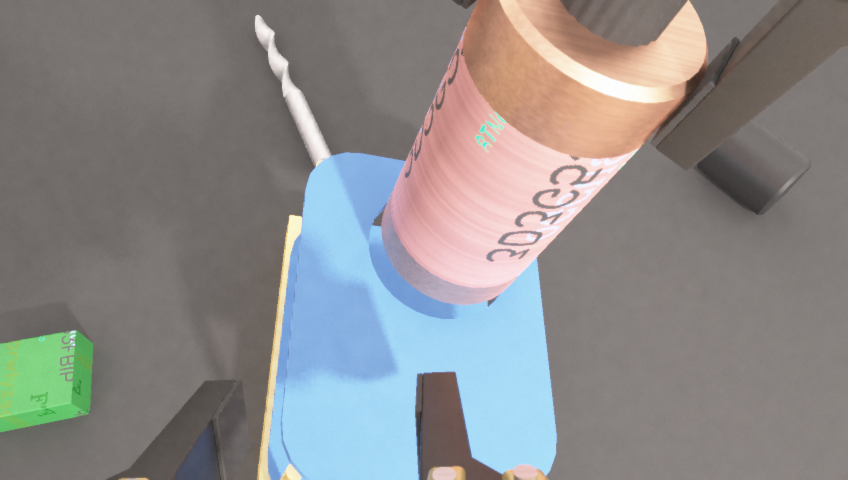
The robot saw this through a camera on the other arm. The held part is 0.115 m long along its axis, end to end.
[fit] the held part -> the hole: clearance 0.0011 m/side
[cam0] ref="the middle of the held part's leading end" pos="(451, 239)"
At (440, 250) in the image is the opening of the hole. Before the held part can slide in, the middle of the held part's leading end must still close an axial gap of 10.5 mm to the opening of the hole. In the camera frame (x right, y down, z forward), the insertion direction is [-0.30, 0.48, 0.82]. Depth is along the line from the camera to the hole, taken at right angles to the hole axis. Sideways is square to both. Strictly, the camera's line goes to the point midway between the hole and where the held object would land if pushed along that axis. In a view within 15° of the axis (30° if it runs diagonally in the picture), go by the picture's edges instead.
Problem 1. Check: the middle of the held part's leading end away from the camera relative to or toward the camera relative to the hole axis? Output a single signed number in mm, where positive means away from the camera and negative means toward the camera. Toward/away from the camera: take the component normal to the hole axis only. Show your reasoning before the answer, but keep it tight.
Leading end at (451, 239), hole at (440, 250)
Gap along the axis ≈ 10.5 mm
Pushed straight in, it lands at (441, 253)
Its miss has a component of 1.9 px toward the camera
Scale that way ≈ 2.3 px/mm
Offset = 1.9 / 2.3 = 0.8 mm
=> -0.8
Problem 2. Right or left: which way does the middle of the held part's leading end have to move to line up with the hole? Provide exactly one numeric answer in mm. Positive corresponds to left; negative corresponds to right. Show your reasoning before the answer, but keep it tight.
Leading end at (451, 239), hole at (440, 250)
Gap along the axis ≈ 10.5 mm
Pushed straight in, it lands at (441, 253)
Its miss has a component of 2.7 px right
Scale that way ≈ 2.78 px/mm
Offset = 2.7 / 2.78 = 1.0 mm
=> 1.0
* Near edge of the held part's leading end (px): (419, 288)
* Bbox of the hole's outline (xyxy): [369, 189, 508, 319]
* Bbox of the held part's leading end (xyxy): [386, 183, 513, 301]
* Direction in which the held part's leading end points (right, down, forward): [-0.30, 0.48, 0.82]
